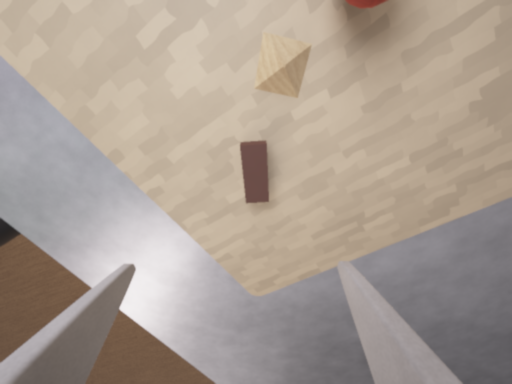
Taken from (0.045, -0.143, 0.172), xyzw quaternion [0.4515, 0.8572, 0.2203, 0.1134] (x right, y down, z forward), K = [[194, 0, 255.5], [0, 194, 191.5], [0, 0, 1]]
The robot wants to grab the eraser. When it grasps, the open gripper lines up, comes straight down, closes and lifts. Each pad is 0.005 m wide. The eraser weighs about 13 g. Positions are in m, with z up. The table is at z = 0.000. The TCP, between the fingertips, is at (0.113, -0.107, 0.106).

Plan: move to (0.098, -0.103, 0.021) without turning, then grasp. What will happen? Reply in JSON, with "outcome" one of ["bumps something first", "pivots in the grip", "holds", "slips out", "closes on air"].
{"outcome": "closes on air"}

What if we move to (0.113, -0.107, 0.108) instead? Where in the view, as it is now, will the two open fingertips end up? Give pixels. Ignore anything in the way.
(134, 269) and (339, 267)

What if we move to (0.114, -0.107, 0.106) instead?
(134, 268) and (335, 266)

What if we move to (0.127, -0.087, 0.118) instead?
(154, 318) and (354, 316)

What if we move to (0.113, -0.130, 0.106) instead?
(85, 247) and (302, 244)

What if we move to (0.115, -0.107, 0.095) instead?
(145, 251) and (326, 249)

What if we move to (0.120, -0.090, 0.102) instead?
(167, 280) and (348, 277)

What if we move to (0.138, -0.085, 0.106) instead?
(160, 307) and (333, 305)
